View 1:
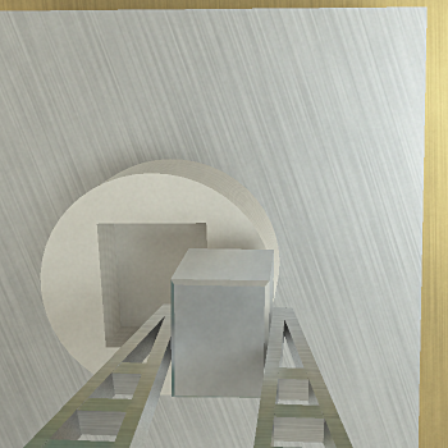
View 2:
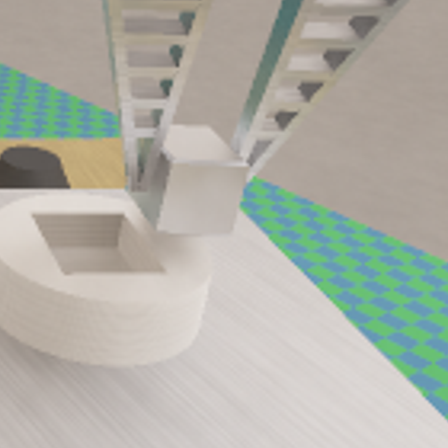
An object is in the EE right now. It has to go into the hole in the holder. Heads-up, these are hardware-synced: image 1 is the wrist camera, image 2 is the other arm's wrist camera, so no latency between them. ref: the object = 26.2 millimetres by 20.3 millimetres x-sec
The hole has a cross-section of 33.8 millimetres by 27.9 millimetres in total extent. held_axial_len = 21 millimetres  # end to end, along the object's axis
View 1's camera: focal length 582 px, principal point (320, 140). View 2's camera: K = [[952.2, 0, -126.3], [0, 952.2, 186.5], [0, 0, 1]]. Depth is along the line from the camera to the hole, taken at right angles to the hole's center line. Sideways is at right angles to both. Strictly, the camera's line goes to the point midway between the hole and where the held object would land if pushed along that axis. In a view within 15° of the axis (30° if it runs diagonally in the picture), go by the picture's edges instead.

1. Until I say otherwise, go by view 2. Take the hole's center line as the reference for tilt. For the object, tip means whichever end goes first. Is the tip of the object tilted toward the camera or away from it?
toward

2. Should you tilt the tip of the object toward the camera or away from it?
away

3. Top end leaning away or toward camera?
away

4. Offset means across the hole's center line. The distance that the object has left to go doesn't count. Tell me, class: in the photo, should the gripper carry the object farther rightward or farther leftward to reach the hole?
It should carry it farther leftward.

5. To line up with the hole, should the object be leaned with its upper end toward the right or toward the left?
Its upper end should be leaned toward the left.

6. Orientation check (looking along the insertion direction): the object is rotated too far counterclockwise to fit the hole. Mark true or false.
False

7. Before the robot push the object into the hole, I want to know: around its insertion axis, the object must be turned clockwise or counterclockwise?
Counterclockwise

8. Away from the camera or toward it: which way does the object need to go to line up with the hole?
toward

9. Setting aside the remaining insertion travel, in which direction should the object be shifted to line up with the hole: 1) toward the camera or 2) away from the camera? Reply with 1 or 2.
1
